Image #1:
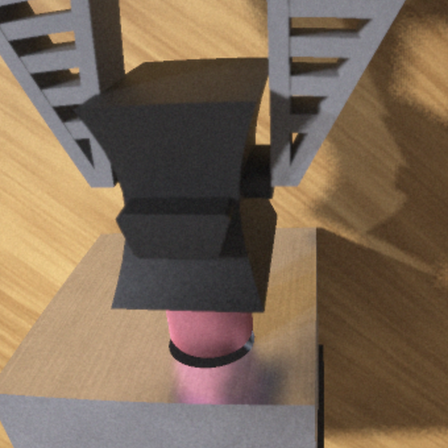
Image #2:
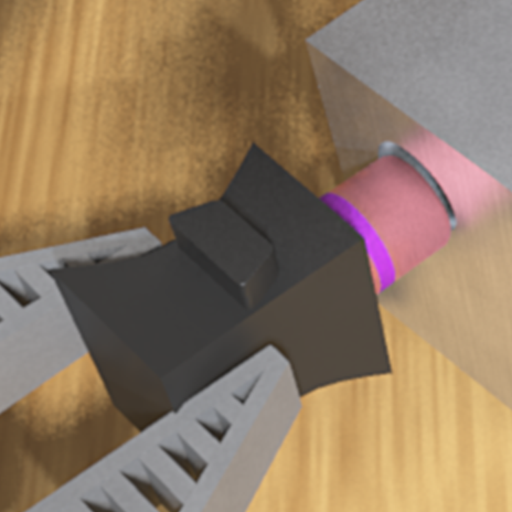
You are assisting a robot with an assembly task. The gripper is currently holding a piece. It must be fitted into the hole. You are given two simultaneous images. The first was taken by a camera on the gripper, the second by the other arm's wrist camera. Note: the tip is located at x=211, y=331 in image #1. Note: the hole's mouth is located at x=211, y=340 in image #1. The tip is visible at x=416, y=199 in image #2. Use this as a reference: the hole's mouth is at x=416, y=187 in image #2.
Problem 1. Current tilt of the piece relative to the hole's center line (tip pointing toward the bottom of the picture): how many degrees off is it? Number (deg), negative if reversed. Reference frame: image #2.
3
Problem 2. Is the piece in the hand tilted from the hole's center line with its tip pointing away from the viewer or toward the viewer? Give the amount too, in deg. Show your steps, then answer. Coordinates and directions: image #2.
If it were straight, the piece would be seen about 70° from end-on
It's seen about 69° from end-on
Its rear end leans 70 - 69 = 1° toward the viewer, so its tip points away from the viewer
Final answer: Away, 1 deg
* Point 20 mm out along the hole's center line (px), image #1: x=199, y=257
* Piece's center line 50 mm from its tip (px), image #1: x=190, y=101
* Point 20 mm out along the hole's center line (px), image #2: x=324, y=259
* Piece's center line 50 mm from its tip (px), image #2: x=160, y=375
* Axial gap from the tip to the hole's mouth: 0.7 mm
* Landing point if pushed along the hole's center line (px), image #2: x=419, y=196
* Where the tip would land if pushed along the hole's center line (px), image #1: x=212, y=334
